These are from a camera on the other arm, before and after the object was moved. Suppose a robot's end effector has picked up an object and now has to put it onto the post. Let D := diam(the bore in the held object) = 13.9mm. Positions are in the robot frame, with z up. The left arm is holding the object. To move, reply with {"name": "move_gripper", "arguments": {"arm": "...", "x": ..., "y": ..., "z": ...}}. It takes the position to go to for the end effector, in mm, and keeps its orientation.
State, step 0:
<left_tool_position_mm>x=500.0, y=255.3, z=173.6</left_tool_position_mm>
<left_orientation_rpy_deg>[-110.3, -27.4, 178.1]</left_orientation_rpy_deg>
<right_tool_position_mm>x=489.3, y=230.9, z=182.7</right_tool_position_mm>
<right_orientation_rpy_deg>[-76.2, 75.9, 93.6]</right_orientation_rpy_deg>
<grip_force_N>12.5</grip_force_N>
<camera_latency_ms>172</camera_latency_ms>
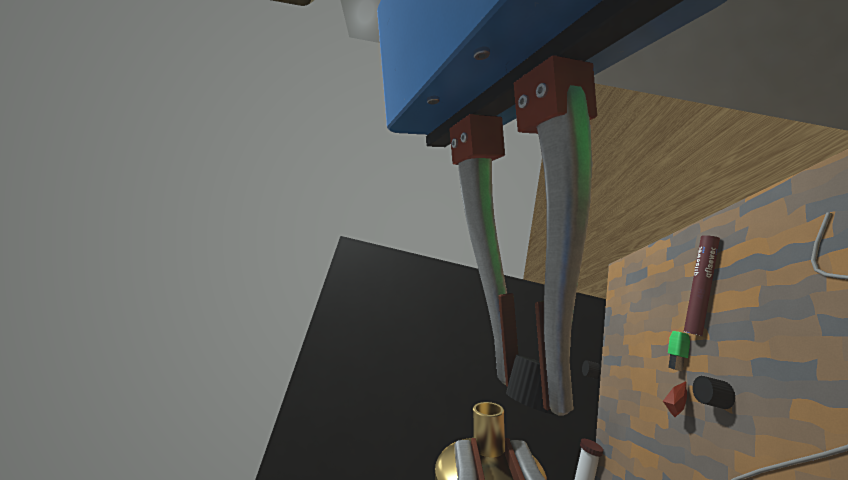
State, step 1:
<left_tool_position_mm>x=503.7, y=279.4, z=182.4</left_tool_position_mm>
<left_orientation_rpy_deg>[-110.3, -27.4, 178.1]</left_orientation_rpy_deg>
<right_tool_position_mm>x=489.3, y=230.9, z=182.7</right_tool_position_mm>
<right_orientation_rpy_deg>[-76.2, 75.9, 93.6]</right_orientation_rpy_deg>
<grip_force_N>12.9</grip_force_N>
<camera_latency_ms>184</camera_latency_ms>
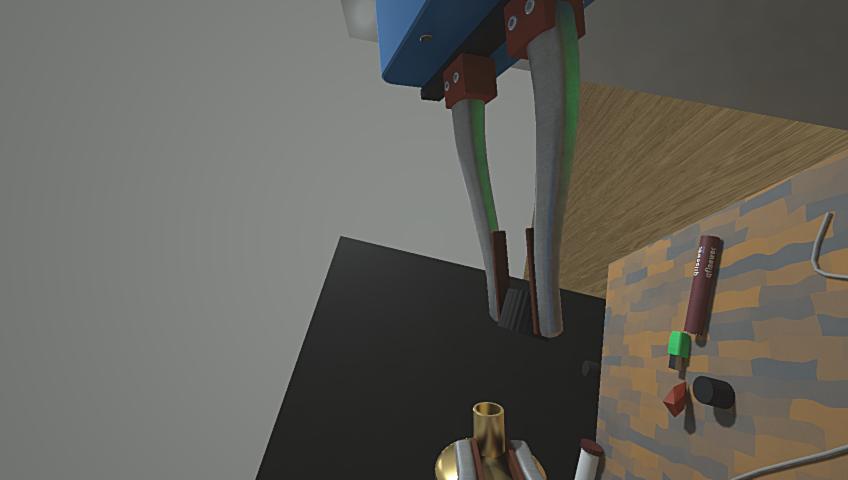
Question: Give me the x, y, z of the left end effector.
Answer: x=503.7, y=279.4, z=182.4
